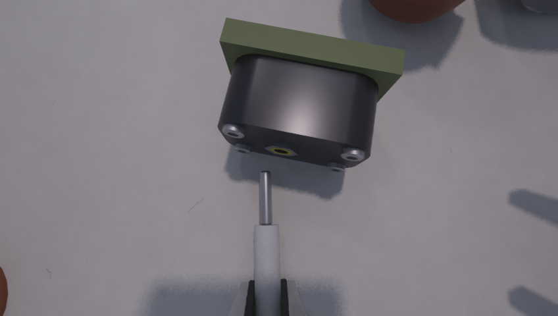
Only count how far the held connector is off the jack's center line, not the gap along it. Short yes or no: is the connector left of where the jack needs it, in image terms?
Yes
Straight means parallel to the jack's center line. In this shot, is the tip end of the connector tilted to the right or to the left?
It's tilted to the left.
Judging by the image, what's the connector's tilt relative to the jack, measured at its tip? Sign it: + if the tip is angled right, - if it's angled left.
-13°
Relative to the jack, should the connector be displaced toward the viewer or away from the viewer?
Toward the viewer
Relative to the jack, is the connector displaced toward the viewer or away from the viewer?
Away from the viewer
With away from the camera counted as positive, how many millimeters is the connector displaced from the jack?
9.9 mm
